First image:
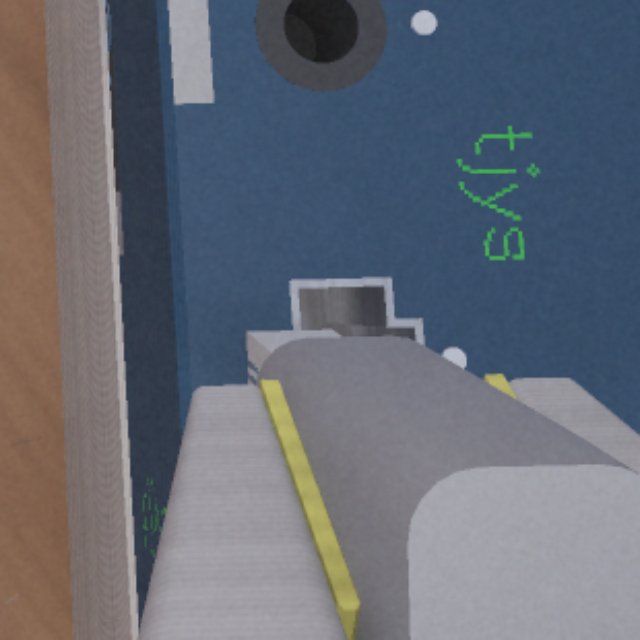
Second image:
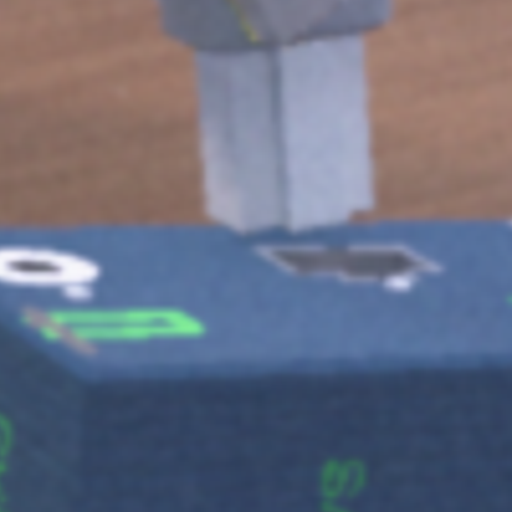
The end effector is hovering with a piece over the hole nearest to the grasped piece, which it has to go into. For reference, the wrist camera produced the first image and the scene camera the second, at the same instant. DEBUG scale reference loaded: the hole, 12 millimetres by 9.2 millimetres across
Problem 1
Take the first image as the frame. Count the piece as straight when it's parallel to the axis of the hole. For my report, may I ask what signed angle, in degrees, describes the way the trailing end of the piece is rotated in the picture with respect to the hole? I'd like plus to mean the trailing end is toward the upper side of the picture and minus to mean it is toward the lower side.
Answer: -10°
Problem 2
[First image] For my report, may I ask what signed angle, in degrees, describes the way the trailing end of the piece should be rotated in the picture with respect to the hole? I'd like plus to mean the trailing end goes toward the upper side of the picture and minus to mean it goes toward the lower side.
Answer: +10°
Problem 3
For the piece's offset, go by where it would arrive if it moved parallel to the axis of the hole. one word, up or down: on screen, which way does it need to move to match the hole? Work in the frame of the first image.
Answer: up
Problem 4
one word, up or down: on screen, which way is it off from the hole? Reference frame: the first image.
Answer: down
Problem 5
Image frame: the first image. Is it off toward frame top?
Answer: No
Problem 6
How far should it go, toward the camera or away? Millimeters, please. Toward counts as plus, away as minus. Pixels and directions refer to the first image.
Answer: -4.6 mm
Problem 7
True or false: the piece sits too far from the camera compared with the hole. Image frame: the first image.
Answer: False
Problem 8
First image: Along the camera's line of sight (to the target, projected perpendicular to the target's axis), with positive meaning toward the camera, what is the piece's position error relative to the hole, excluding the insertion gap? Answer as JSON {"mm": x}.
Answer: {"mm": 4.6}
